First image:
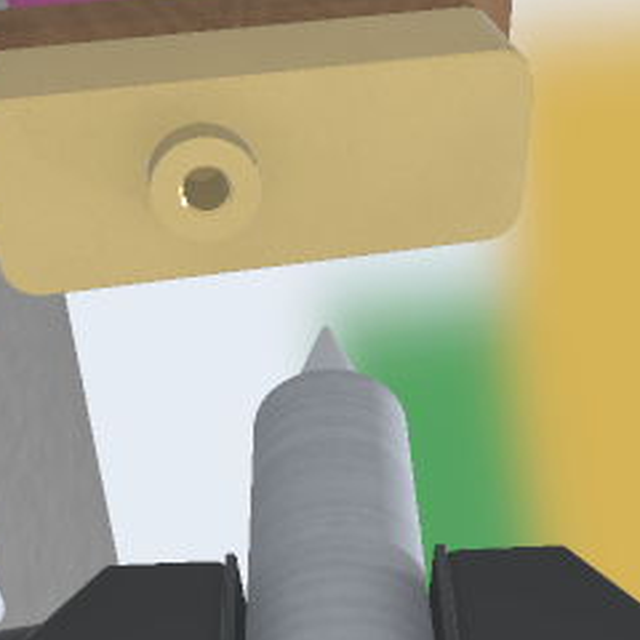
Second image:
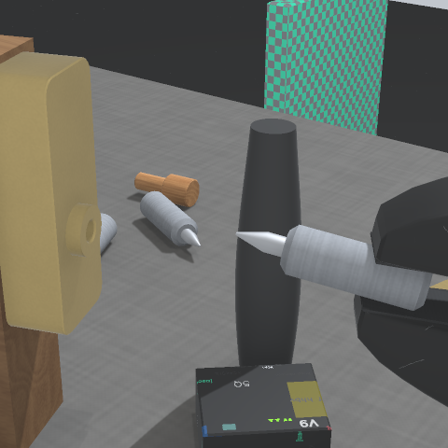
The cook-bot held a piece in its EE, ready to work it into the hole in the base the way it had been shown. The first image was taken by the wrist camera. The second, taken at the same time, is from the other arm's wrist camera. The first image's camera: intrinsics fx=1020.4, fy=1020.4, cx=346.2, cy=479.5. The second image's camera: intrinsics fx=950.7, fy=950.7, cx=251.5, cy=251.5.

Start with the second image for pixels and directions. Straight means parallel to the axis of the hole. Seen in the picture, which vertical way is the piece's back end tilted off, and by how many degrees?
Down, 8°

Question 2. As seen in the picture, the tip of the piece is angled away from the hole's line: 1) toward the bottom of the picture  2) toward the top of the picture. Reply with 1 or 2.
2

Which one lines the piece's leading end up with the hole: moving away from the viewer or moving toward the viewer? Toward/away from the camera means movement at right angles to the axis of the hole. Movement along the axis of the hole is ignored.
Away

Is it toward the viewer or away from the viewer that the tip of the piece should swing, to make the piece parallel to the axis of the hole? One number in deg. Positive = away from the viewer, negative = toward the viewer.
+5

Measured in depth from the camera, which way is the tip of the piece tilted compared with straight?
Toward the camera

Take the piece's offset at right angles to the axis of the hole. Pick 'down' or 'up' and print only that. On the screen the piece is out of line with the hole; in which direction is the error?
up

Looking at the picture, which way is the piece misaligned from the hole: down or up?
Up
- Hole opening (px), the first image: (206, 191)
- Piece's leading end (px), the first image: (325, 329)
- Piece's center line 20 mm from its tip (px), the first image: (331, 461)
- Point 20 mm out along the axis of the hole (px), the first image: (222, 266)
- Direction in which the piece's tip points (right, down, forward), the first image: [-0.04, -0.68, 0.73]
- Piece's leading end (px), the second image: (236, 233)
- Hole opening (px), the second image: (91, 231)
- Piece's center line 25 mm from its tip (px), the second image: (326, 258)
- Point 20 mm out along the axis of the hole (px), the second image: (157, 240)
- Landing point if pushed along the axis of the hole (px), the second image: (81, 212)
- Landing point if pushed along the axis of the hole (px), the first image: (264, 142)

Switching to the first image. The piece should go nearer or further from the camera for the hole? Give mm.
Further, 4.6 mm.
